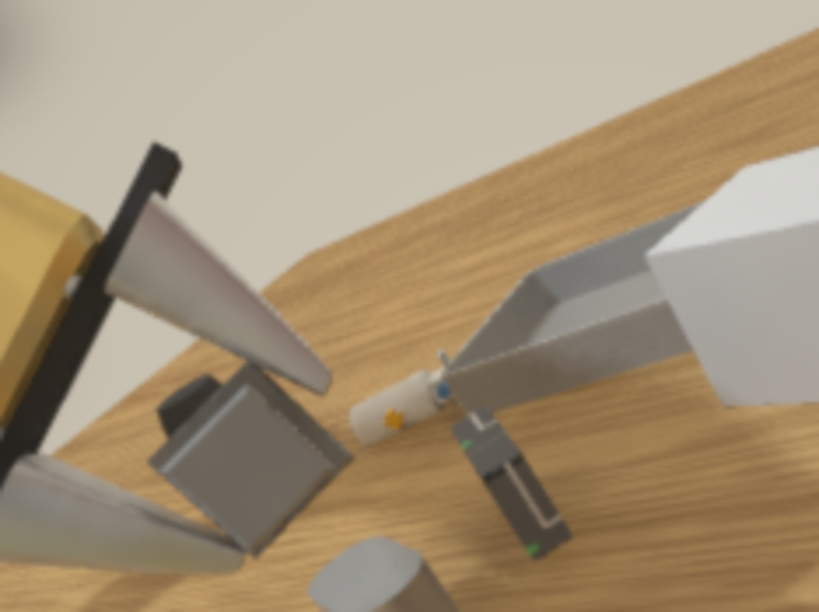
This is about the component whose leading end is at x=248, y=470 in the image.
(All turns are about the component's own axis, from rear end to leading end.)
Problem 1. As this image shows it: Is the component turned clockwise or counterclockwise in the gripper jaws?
clockwise
